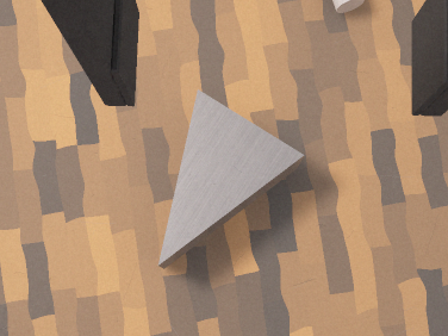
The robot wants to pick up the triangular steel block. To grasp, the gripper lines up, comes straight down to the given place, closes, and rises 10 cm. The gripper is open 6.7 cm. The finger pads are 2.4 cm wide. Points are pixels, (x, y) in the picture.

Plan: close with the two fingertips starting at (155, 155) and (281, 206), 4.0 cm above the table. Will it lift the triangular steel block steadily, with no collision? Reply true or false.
false
